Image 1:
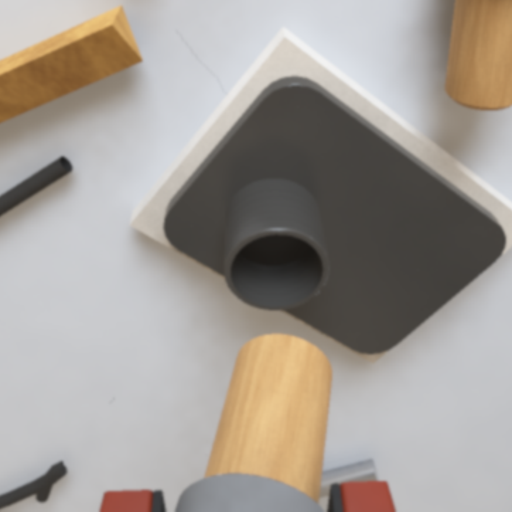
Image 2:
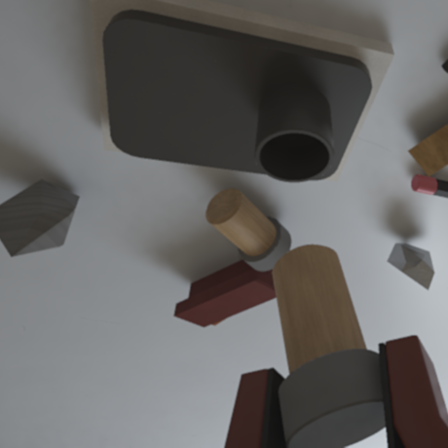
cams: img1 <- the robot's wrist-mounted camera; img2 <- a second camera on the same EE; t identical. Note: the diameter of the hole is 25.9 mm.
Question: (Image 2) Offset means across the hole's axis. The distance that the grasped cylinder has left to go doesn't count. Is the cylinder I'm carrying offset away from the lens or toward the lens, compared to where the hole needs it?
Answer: It's offset away from the lens.

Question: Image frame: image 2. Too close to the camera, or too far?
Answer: Too far.

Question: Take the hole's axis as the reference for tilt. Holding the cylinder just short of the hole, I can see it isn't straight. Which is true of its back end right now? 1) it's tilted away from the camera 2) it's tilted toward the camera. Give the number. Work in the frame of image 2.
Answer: 2

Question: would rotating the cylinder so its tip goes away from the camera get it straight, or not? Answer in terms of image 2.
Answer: no

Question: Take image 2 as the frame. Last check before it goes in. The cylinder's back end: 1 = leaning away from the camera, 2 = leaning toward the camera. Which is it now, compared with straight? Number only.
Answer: 2

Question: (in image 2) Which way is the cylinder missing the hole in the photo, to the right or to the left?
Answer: It's missing it to the right.

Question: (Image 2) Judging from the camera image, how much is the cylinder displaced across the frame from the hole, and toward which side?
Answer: 3.2 mm toward the right

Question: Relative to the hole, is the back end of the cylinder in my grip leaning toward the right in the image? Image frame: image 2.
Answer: Yes

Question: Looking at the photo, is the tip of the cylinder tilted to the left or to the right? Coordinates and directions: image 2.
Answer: To the left.

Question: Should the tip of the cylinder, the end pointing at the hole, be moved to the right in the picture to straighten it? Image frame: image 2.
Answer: Yes
